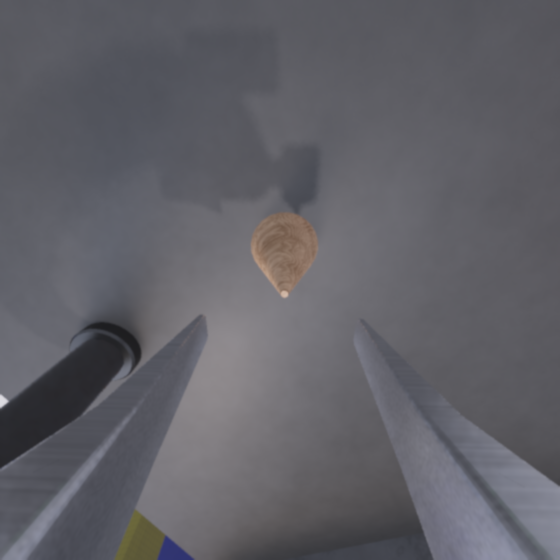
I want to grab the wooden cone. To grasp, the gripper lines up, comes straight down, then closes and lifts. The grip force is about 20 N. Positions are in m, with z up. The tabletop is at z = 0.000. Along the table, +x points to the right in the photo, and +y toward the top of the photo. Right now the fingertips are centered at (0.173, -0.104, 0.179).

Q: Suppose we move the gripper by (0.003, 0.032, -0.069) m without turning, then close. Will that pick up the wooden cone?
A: No.

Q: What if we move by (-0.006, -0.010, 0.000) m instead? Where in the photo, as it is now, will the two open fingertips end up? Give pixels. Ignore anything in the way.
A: (197, 341) and (341, 345)

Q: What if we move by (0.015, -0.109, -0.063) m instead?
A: (256, 388) and (338, 390)

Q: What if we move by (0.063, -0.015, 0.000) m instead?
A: (327, 351) and (471, 354)

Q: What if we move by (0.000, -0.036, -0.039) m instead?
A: (228, 339) and (334, 341)
